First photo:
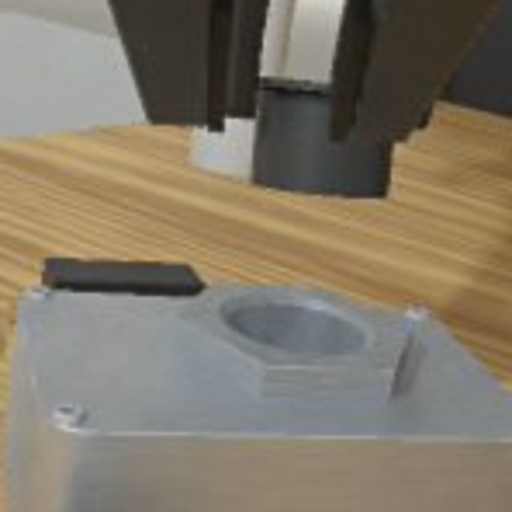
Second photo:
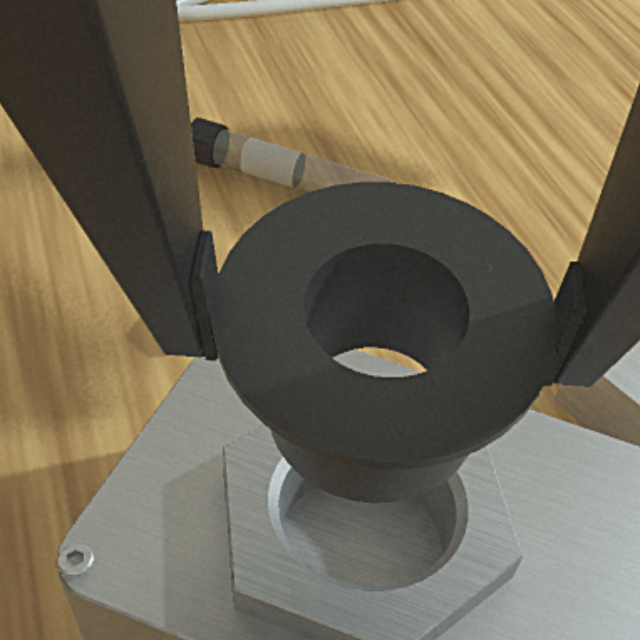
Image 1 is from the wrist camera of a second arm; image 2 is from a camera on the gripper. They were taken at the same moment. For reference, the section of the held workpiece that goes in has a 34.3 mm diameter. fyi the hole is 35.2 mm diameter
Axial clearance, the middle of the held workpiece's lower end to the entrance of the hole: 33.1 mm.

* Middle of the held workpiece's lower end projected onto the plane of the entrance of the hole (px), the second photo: [355, 515]
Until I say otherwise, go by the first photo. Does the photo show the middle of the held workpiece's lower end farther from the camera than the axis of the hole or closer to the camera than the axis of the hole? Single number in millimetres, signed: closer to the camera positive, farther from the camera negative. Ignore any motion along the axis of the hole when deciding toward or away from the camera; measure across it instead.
-5
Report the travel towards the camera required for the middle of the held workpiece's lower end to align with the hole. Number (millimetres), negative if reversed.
5
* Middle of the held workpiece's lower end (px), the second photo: [374, 404]
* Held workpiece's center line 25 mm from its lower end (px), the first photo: [329, 86]
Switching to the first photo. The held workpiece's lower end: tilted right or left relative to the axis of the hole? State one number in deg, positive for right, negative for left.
4
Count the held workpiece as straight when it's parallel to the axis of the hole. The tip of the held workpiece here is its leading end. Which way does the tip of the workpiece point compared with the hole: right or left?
Right
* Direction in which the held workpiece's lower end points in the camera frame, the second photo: [-0.08, 0.51, 0.86]
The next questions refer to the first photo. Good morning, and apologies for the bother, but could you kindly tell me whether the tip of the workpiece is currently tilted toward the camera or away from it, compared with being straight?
Toward
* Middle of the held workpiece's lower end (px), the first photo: [319, 189]
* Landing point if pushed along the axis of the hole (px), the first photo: [297, 316]
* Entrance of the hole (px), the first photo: [297, 322]
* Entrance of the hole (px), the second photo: [369, 499]
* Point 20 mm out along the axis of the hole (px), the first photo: [311, 245]
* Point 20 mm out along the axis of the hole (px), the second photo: [381, 436]
